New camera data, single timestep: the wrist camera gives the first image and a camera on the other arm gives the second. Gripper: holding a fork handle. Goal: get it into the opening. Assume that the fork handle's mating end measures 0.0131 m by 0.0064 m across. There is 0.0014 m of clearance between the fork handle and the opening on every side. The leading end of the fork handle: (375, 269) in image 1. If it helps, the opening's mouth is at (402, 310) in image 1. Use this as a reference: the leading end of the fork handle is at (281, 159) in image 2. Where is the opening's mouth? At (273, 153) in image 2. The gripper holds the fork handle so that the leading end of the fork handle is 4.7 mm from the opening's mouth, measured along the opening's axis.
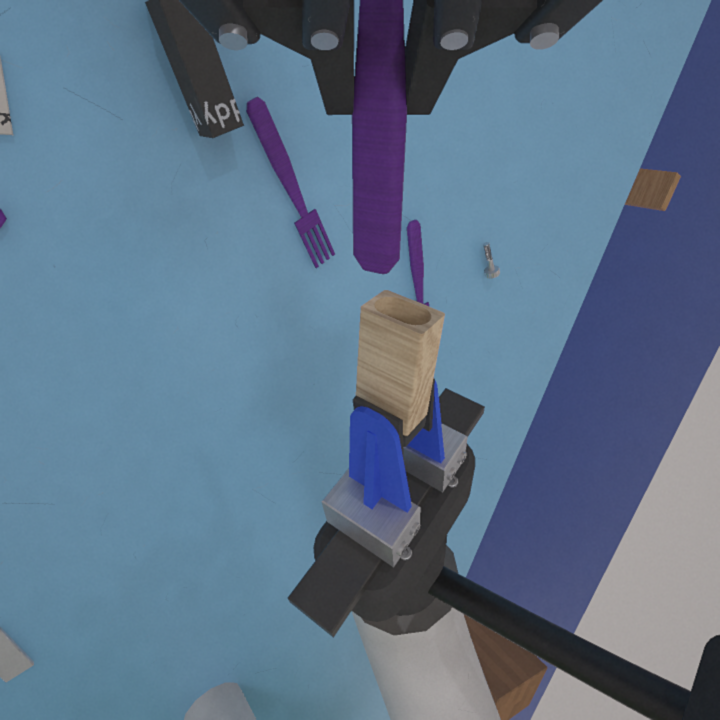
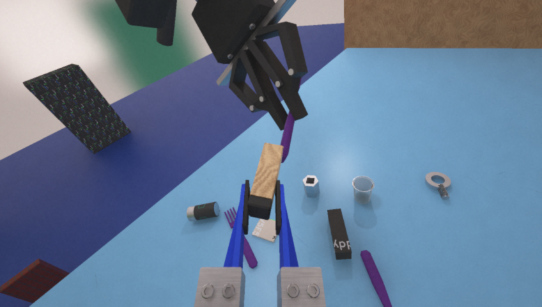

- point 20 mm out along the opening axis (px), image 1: (411, 238)
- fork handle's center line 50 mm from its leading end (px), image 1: (380, 56)
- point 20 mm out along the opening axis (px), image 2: (278, 130)
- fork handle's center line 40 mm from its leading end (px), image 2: (289, 122)
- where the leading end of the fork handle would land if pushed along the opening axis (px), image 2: (280, 165)
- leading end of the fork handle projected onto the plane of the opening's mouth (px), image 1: (374, 284)
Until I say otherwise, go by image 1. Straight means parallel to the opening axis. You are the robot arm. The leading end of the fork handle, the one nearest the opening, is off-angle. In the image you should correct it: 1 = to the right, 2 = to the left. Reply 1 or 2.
2
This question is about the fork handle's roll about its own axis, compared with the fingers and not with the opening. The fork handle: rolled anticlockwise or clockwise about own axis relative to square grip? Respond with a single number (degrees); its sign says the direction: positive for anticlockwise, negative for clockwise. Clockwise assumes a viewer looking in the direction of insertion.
-26
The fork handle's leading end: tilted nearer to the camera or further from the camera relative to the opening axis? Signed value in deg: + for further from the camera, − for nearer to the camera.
-2
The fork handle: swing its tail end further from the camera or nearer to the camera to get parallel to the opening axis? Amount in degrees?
nearer, 2 degrees
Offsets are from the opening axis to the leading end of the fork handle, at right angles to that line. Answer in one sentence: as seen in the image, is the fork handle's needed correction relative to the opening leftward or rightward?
Its needed correction is rightward.
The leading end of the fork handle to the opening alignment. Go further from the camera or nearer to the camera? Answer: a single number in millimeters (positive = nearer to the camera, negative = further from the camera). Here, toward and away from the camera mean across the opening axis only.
11.9
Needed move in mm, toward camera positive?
11.9 mm
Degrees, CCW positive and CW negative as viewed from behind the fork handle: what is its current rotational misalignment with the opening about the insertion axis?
11°
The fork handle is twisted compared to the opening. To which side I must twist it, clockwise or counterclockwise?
Clockwise
